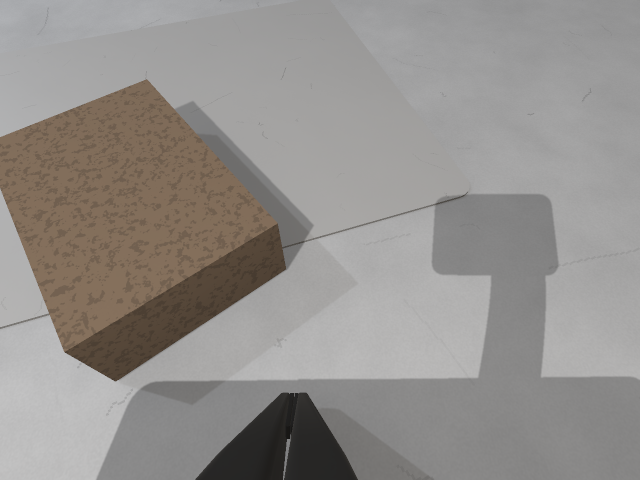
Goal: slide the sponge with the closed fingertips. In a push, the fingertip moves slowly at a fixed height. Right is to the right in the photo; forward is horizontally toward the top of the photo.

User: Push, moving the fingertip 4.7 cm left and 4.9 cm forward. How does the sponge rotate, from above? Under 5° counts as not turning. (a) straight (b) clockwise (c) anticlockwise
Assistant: a

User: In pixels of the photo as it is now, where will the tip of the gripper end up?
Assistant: (173, 260)
